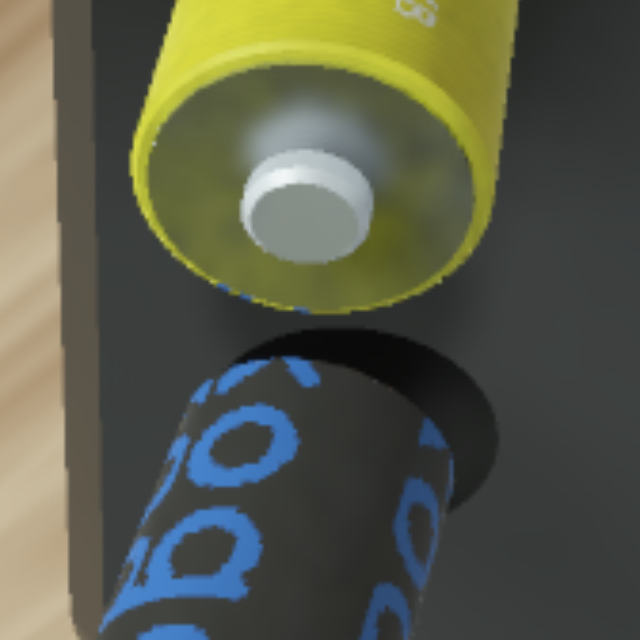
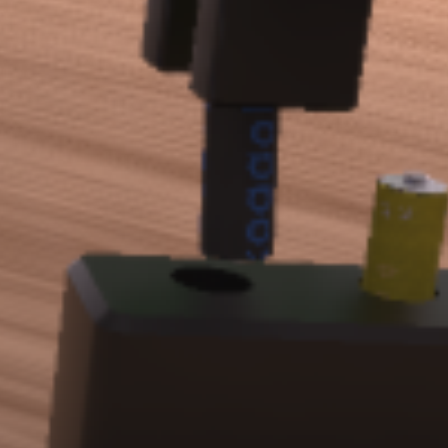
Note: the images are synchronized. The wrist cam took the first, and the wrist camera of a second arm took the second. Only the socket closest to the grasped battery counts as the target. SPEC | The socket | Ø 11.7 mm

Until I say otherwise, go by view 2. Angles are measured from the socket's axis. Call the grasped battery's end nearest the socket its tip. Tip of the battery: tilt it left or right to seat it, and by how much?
Left by 5°
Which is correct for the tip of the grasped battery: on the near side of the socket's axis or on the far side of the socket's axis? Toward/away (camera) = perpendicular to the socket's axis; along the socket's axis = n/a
far side
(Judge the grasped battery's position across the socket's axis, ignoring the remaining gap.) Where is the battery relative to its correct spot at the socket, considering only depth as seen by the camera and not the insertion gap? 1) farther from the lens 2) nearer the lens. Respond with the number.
1
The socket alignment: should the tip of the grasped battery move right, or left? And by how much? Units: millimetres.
2.9 mm left
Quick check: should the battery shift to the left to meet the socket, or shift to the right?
It should shift to the left.
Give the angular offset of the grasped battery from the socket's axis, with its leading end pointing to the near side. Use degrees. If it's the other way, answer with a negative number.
6
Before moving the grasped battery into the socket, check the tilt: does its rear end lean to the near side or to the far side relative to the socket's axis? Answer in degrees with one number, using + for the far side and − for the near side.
6
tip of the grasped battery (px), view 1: [321, 446]
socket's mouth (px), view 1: [351, 433]
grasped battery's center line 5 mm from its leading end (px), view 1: [283, 558]
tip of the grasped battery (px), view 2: [236, 254]
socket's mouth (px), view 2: [211, 279]
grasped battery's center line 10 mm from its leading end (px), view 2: [239, 184]
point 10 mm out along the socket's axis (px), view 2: [220, 211]
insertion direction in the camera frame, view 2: [-0.12, 0.96, 0.25]
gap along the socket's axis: 3.6 mm
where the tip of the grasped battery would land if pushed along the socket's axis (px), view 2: [233, 279]
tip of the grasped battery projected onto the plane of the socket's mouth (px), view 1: [334, 373]
